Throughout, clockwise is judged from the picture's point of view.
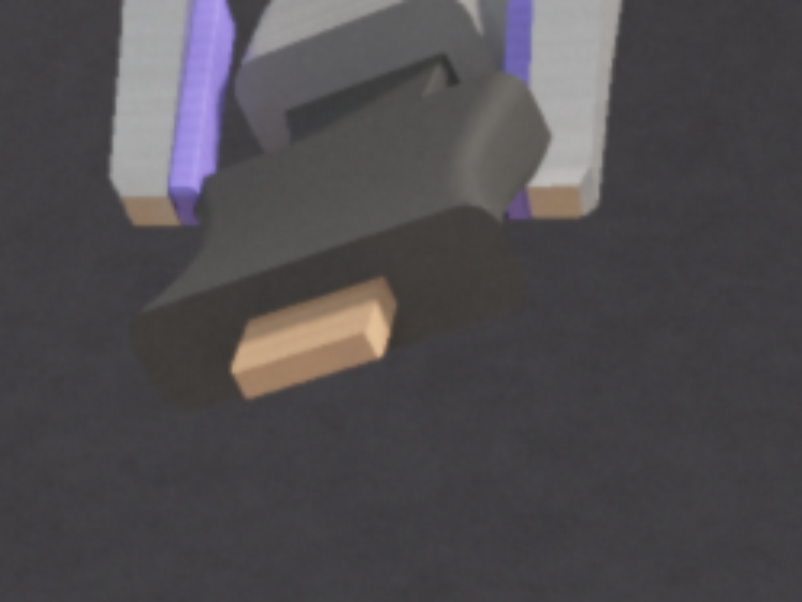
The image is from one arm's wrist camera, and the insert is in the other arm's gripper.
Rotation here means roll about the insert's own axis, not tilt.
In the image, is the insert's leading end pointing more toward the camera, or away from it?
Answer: toward
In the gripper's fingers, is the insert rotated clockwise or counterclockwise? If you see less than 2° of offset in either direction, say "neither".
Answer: counterclockwise
